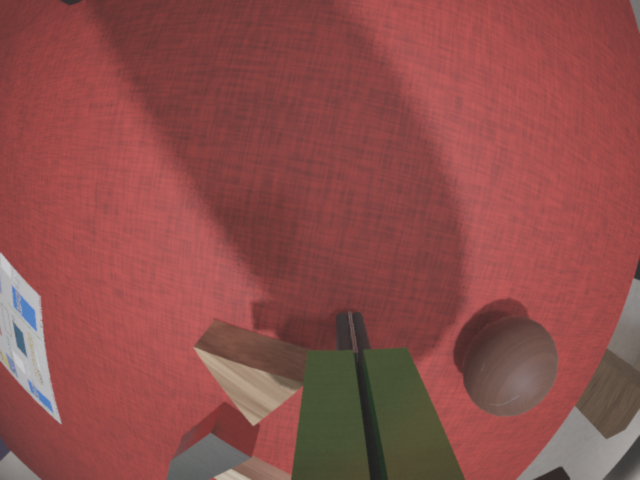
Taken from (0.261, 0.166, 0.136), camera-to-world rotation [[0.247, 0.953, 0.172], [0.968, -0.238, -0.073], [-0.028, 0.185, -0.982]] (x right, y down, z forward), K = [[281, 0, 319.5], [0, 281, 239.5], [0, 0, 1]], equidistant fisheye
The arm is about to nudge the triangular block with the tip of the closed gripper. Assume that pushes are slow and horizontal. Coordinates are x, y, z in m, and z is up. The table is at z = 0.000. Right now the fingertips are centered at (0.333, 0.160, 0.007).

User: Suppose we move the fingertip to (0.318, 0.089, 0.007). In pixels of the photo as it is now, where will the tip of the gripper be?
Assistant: (215, 329)

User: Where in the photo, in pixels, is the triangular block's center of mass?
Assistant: (256, 371)

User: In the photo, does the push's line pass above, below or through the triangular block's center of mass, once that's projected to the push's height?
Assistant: Above it

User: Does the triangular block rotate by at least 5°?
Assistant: Yes

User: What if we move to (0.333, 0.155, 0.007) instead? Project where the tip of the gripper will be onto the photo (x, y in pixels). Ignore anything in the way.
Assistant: (340, 332)

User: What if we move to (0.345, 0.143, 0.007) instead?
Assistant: (322, 354)
